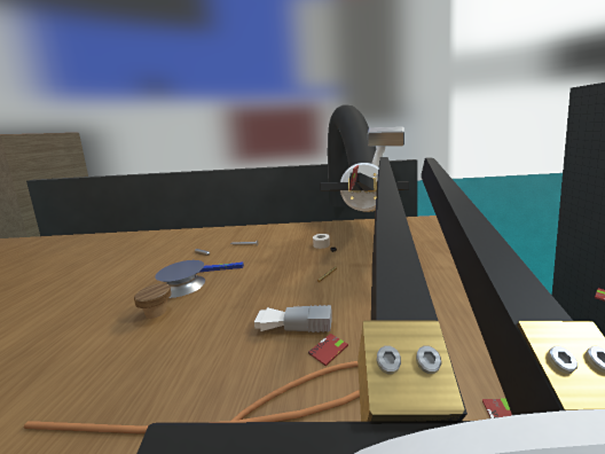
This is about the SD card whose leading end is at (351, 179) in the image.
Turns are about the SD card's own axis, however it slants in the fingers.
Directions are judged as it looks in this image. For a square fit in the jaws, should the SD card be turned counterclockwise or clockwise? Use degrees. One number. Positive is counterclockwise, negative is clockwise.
14
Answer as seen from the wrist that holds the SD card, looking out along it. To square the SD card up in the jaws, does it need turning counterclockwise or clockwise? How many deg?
clockwise, 14°
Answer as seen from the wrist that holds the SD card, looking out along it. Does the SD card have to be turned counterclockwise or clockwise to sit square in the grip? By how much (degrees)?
clockwise, 14°
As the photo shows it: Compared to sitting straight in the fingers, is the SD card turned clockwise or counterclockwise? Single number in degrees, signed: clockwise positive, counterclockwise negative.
14
